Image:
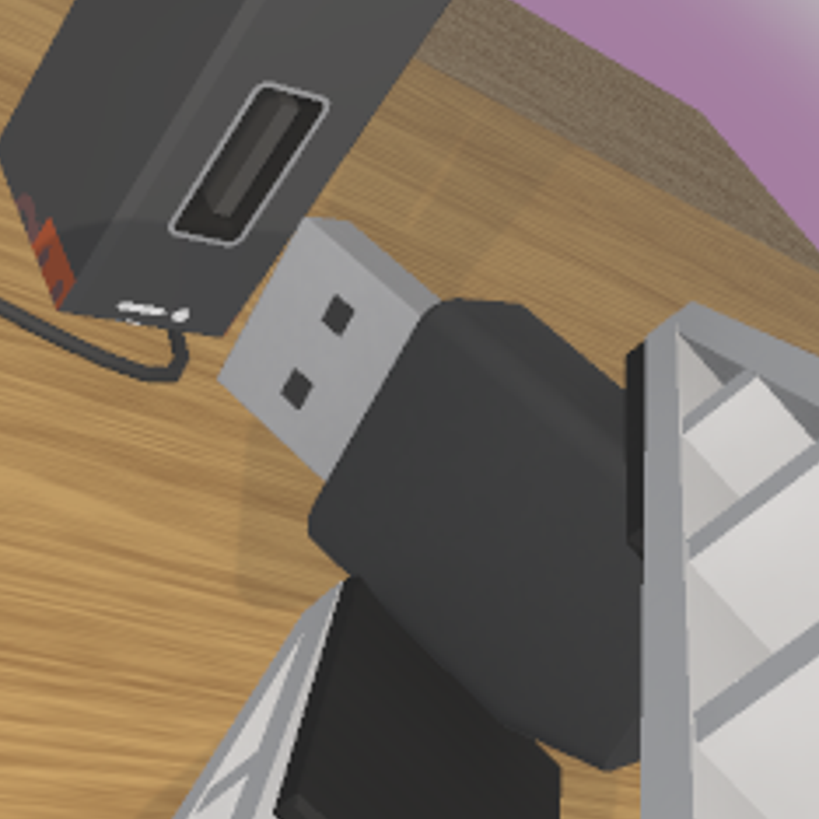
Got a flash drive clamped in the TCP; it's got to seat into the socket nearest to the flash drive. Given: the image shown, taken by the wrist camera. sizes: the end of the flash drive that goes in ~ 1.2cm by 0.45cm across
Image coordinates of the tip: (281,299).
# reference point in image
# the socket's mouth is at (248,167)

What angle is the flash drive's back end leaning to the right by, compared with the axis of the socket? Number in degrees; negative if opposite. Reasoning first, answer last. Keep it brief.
Tip at (281,299)
30 mm back along its center line: (625,609)
If it were straight, that would be at (468,696)
The difference has a component of 181.0 px to the right
At about 18.54 px/mm, that's 181.0 / 18.54 = 9.8 mm
Its back end leans asin(9.8 / 30) = 19° that way, so its tip points to the left
Answer: 19
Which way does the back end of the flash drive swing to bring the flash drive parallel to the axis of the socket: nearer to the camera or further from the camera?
Nearer
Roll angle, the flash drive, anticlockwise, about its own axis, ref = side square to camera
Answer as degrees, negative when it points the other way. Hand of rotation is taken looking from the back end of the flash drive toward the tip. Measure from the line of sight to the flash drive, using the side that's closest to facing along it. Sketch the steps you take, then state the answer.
Across its tip, its midline runs from (237,379) to (326,216)
Square to the camera, that would run from (214,372) to (347,226)
So it's rolled about 24° anticlockwise
Answer: 24
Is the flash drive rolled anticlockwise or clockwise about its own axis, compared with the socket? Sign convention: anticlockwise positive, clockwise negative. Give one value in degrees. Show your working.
Across its tip, its midline runs from (237,379) to (326,216)
Matched to the socket, that would run from (243,379) to (320,216)
So it's rolled about 5° clockwise
Answer: -5
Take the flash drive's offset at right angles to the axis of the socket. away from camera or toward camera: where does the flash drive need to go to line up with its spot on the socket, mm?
away from camera, 1.8 mm
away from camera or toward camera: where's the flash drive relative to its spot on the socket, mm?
toward camera, 1.8 mm
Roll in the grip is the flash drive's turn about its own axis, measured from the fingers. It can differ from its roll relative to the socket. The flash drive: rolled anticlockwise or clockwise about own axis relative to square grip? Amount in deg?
Anticlockwise, 11°
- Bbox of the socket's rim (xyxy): [170, 84, 327, 243]
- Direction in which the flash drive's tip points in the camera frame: [-0.69, -0.61, 0.39]
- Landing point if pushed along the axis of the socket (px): (215,159)
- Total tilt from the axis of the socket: 19°
